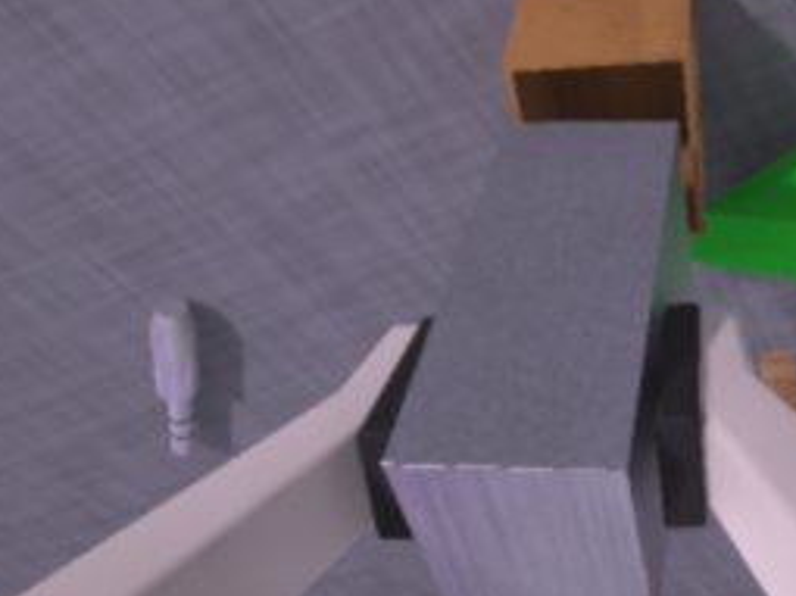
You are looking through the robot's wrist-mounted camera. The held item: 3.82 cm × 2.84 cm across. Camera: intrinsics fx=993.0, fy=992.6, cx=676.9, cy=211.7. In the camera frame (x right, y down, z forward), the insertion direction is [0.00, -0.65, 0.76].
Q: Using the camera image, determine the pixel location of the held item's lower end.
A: [605, 210]
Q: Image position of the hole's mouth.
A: [610, 156]
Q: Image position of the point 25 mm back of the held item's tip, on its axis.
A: [583, 314]
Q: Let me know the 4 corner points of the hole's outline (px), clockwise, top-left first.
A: [510, 71], [683, 60], [697, 231], [548, 239]
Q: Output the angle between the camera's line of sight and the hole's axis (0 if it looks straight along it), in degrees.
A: 38
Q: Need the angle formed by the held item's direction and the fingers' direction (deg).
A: 20
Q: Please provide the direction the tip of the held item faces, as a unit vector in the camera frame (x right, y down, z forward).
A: [0.09, -0.66, 0.75]
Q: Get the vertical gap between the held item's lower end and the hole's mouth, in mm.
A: 12.5
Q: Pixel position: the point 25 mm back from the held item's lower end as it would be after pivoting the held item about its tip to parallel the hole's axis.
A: [596, 314]
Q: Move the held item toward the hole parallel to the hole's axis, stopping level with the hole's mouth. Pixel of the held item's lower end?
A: [609, 165]
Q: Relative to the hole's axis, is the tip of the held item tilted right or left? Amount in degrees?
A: 5° right
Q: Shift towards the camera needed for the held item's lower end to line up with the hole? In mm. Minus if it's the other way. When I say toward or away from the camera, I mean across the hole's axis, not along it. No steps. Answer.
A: 2.2
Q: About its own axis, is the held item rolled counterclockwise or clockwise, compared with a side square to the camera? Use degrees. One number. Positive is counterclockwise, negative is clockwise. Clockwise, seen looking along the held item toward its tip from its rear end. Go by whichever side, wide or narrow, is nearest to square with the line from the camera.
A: 16
